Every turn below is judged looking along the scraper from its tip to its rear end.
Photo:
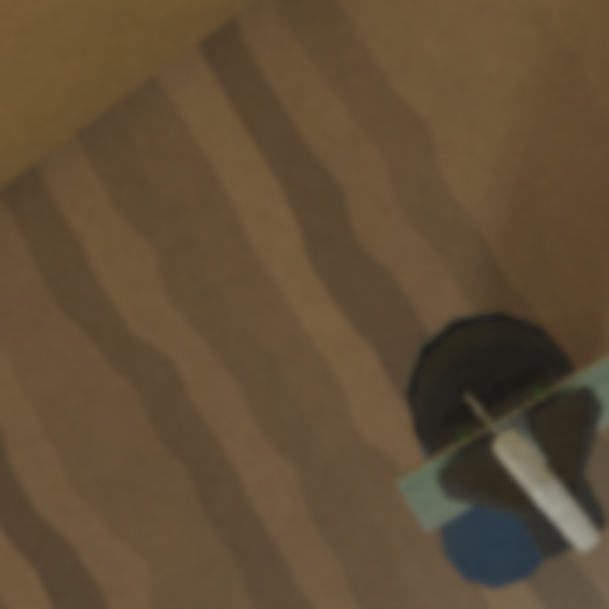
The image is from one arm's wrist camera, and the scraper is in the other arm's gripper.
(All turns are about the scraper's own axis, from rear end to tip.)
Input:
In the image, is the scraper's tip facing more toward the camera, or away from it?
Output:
toward

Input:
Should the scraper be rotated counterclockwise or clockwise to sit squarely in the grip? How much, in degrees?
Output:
clockwise, 9°

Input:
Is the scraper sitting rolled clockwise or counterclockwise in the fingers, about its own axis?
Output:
counterclockwise
